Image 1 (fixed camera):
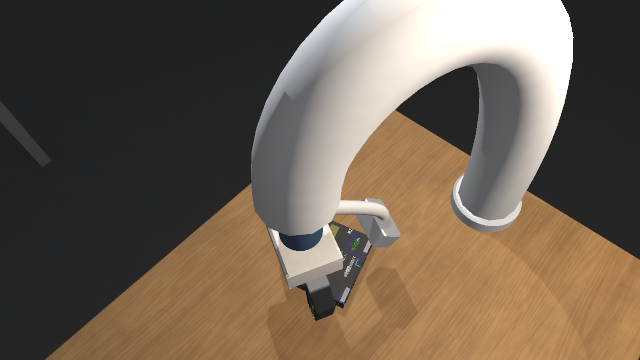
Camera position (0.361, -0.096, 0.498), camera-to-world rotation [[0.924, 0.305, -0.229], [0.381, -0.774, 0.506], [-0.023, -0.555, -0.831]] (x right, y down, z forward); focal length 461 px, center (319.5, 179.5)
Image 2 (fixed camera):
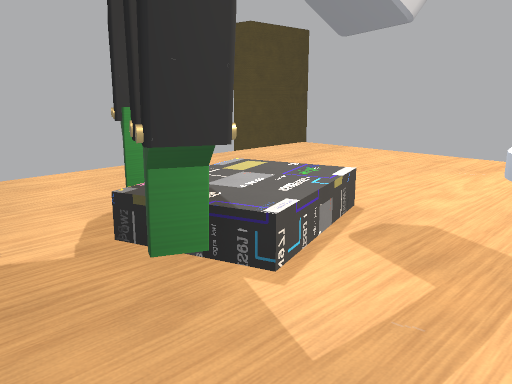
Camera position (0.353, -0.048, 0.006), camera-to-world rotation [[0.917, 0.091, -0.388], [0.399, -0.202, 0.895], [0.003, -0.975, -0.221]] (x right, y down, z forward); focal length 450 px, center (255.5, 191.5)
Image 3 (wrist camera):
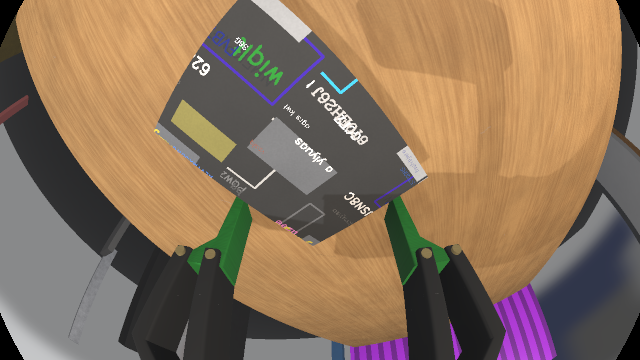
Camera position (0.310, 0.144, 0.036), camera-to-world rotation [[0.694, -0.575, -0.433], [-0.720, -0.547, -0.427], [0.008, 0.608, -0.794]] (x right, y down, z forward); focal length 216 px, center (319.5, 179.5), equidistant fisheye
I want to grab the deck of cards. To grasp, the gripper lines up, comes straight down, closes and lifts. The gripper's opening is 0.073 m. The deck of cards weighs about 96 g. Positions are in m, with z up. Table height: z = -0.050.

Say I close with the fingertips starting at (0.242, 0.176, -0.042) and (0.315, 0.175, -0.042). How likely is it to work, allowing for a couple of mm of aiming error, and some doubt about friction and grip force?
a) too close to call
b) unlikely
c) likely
c
